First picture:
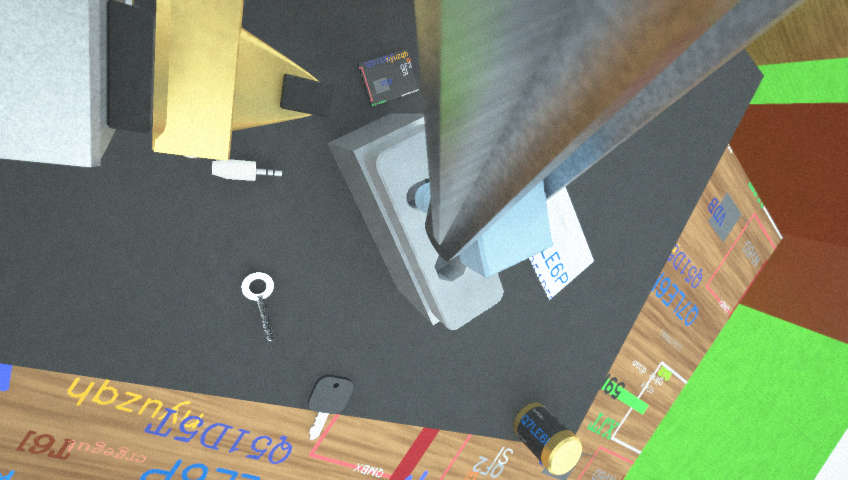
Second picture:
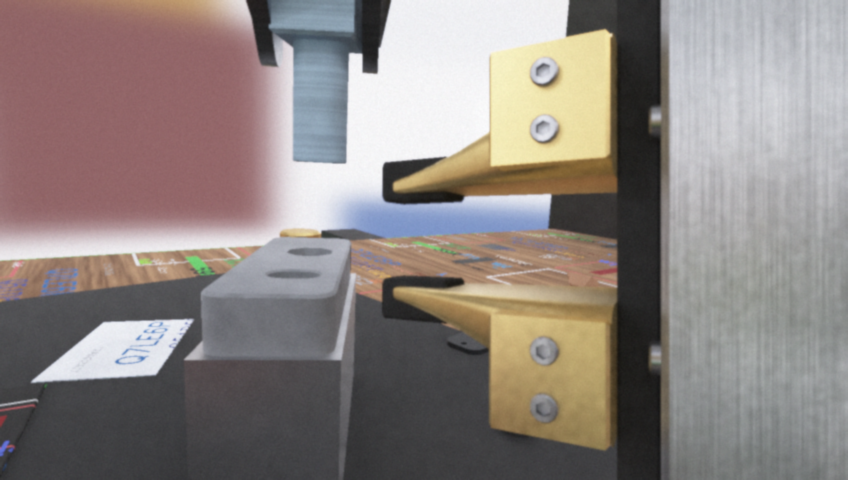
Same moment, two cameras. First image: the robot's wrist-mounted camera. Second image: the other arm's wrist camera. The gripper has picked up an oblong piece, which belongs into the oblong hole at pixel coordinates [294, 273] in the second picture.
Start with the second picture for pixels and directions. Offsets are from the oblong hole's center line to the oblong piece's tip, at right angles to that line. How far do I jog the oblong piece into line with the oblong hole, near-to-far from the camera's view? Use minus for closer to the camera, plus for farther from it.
+12.8 mm
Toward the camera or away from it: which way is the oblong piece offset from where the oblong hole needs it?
Toward
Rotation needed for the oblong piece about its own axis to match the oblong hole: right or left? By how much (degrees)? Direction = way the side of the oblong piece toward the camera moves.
7 degrees right
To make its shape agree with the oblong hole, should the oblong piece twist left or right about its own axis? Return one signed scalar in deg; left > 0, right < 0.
-7
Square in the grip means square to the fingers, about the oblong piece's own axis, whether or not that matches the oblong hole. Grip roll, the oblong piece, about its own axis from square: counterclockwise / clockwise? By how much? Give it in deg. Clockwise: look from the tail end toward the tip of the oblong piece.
7 degrees clockwise
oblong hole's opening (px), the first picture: (424, 194)
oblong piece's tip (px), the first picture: (434, 195)
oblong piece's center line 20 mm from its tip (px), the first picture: (460, 204)
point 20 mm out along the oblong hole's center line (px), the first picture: (444, 202)
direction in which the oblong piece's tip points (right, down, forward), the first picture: [-0.41, -0.25, 0.88]
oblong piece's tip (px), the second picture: (319, 162)
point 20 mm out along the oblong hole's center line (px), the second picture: (294, 214)
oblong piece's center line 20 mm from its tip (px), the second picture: (320, 94)
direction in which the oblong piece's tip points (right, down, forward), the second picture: [-0.05, 0.98, 0.17]
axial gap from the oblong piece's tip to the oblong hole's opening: 3.74 cm
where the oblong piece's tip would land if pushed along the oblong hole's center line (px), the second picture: (318, 282)
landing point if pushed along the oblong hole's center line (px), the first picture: (397, 180)
